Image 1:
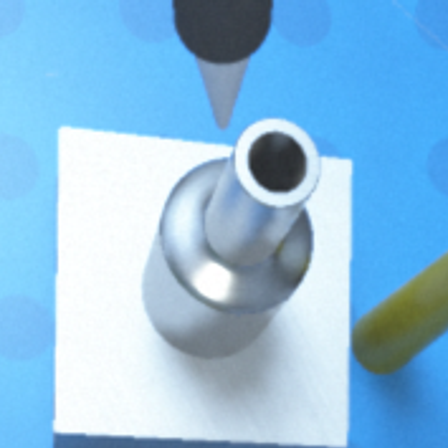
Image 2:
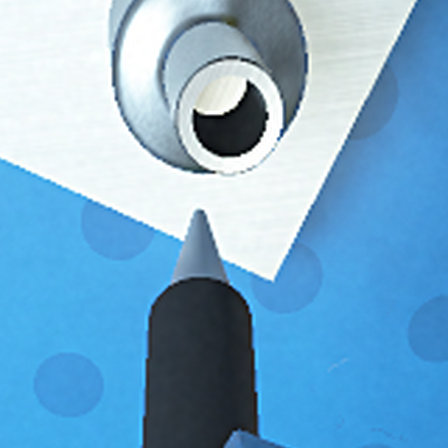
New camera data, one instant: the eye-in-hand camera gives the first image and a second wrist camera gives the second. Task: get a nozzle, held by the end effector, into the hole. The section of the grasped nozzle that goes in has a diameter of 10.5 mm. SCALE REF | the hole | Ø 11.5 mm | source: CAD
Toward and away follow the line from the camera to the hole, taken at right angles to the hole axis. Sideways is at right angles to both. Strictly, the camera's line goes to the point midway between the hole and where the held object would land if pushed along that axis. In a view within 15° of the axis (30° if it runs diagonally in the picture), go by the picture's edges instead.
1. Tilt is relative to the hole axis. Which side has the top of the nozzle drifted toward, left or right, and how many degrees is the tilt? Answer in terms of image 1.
Left, 10°

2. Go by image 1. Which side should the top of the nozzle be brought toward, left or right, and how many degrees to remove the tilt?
Right, 10°

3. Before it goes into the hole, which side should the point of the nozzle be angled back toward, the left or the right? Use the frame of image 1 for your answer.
It should be angled back toward the left.

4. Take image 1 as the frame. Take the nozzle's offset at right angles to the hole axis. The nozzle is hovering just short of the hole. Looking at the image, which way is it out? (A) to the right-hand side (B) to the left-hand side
B

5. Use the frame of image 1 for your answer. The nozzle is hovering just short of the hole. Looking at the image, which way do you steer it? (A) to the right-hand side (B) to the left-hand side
A

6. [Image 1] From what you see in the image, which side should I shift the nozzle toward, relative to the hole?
The right

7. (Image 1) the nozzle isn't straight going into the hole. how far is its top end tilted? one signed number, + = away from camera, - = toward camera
-5°
